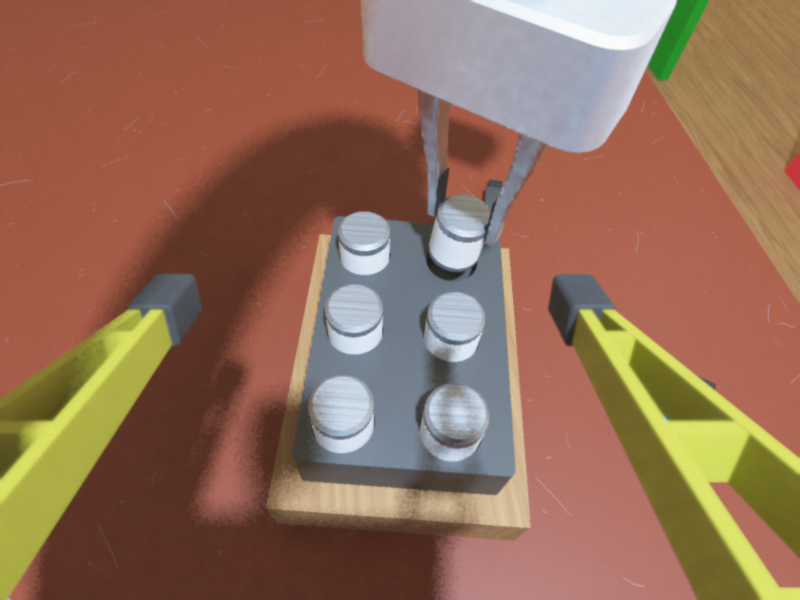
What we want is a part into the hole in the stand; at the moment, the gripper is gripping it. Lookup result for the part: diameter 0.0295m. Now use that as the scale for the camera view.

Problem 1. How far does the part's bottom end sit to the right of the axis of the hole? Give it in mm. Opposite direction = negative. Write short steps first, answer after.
Lower end at (452, 252), hole at (451, 260)
Gap along the axis ≈ 7.9 mm
Pushed straight in, it lands at (451, 261)
Its miss has a component of 0.4 px left
Scale that way ≈ 1.66 px/mm
Offset = 0.4 / 1.66 = 0.2 mm
Answer: -0.2

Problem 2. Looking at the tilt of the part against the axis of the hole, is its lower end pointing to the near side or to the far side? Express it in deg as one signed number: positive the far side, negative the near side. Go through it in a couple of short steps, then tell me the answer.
If it were straight, the part would be seen about 40° from end-on
It's seen about 38° from end-on
Its top leans 40 - 38 = 2° to the near side, so its lower end points to the far side
Answer: 2

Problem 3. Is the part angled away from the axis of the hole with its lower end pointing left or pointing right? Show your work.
Lower end at (452, 252)
30 mm back along its center line: (463, 220)
If it were straight, that would be at (460, 217)
The difference has a component of 4.1 px right
At about 1.85 px/mm, that's 4.1 / 1.85 = 2.2 mm
Its top leans asin(2.2 / 30) = 4° that way, so its lower end points left
Answer: Left

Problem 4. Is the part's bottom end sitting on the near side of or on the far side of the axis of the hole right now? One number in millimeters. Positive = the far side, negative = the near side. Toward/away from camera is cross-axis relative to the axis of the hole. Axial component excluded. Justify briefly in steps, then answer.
Lower end at (452, 252), hole at (451, 260)
Gap along the axis ≈ 7.9 mm
Pushed straight in, it lands at (451, 261)
Its miss has a component of 0.5 px to the near side
Scale that way ≈ 1.29 px/mm
Offset = 0.5 / 1.29 = 0.4 mm
Answer: -0.4
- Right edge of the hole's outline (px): (477, 265)
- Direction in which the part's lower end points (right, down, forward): [-0.11, 0.51, 0.86]
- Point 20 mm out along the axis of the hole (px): (456, 238)
